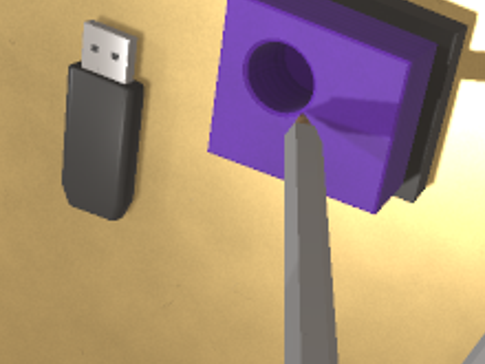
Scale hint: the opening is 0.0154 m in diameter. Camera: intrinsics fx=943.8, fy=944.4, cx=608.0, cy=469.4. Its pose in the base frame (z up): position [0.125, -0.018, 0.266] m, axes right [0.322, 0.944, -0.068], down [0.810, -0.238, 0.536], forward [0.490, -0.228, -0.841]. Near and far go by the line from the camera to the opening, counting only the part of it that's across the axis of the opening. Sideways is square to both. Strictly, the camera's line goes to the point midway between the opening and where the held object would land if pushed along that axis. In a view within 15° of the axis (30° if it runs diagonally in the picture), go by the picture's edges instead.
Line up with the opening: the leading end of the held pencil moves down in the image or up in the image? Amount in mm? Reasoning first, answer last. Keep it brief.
Leading end at (302, 114), opening at (279, 78)
Gap along the axis ≈ 1.8 mm
Pushed straight in, it lands at (305, 112)
Its miss has a component of 42.3 px down in the image
Scale that way ≈ 4.86 px/mm
Offset = 42.3 / 4.86 = 8.7 mm
Answer: 8.7 mm up
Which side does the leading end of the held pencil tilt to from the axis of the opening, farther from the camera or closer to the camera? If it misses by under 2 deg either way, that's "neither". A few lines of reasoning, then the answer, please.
Leading end at (302, 114)
50 mm back along its center line: (306, 212)
If it were straight, that would be at (211, 173)
The difference has a component of 48.7 px closer to the camera
At about 4.71 px/mm, that's 48.7 / 4.71 = 10.3 mm
Its rear end leans asin(10.3 / 50) = 12° that way, so its leading end points farther from the camera
Answer: farther
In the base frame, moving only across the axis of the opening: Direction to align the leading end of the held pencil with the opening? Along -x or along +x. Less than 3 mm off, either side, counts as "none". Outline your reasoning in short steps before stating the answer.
Move down in the image ≈ -8.7 mm, along [0.99, 0.14, 0.00]
Move farther from the camera ≈ 0.9 mm, along [0.14, -0.99, 0.00]
x: -8.7 × 0.99 + 0.9 × 0.14 = -8.5 mm
Answer: -x
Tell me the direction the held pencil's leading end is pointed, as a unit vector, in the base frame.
[-0.25, -0.24, -0.94]
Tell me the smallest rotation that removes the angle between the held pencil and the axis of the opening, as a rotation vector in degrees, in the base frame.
[14, -15, 0]
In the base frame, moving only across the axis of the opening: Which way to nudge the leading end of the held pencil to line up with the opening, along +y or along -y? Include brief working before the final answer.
Move down in the image ≈ -8.7 mm, along [0.99, 0.14, 0.00]
Move farther from the camera ≈ 0.9 mm, along [0.14, -0.99, 0.00]
y: -8.7 × 0.14 + 0.9 × -0.99 = -2.1 mm
Answer: -y
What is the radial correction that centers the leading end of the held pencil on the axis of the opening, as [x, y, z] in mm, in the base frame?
[-8.5, -2.1, 0.0]
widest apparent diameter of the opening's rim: 76 px
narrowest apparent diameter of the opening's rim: 61 px
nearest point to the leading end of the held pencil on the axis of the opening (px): (276, 80)
